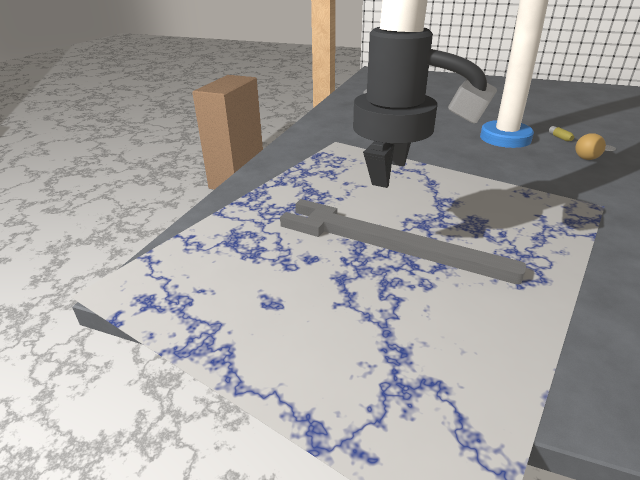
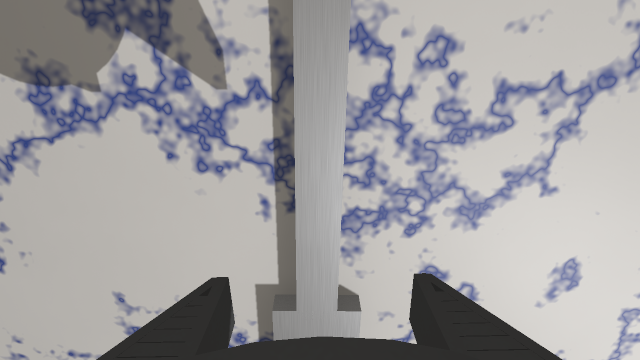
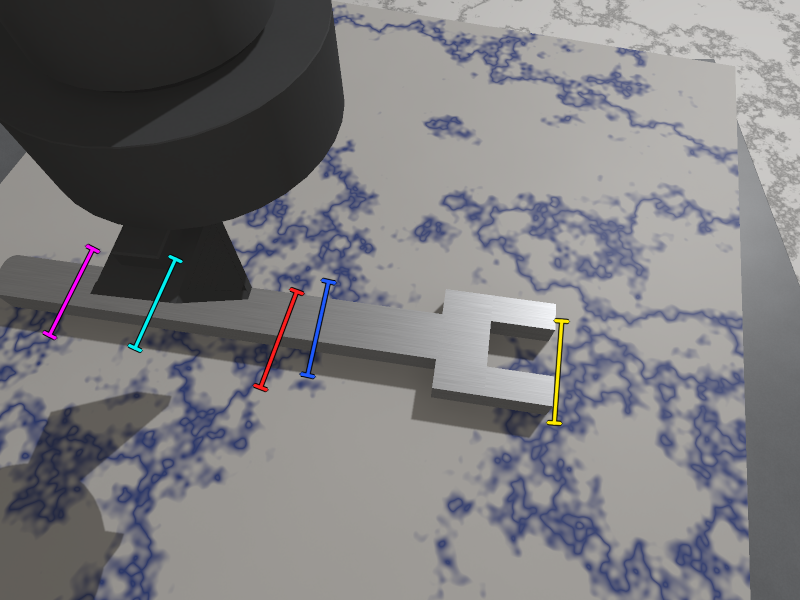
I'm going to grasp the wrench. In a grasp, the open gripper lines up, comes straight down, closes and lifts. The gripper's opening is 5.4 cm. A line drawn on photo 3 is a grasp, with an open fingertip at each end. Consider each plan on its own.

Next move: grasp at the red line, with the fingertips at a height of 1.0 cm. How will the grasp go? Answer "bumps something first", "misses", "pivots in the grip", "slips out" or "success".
success

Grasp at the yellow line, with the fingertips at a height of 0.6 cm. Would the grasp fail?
Yes
